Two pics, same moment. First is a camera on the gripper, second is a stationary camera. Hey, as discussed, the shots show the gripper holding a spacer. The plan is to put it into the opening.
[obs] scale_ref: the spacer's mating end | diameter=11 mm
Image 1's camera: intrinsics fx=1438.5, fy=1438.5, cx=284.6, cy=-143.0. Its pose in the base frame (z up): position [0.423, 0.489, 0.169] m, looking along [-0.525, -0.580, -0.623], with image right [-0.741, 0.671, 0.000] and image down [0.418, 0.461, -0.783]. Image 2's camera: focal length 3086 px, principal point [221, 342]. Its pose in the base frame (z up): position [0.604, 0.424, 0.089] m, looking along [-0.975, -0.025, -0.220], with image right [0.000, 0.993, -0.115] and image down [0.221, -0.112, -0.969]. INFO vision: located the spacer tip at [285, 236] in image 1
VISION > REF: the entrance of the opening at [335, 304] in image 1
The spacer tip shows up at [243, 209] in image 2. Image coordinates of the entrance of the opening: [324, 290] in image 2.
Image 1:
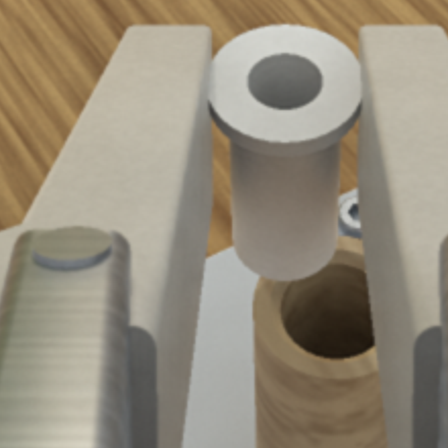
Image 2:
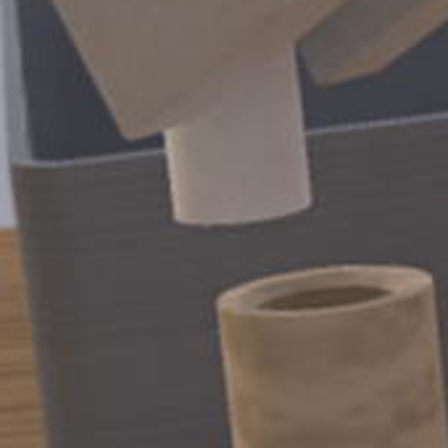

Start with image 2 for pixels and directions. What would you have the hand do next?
Shift the spacer 5.8 mm to the right and 2.0 mm away from the viewer. Then push it straight in.

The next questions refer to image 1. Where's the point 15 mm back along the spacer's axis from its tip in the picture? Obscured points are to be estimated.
[285, 141]

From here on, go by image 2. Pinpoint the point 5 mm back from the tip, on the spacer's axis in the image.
[236, 148]

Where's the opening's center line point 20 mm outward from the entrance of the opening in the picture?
[297, 46]

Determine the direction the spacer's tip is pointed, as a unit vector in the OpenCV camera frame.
[0.12, 0.97, 0.22]

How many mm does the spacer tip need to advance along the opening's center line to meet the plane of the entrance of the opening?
7.7 mm

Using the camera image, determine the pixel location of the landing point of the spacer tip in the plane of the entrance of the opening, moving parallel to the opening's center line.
[253, 303]

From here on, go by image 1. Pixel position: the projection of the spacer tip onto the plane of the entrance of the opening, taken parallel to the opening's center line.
[285, 280]
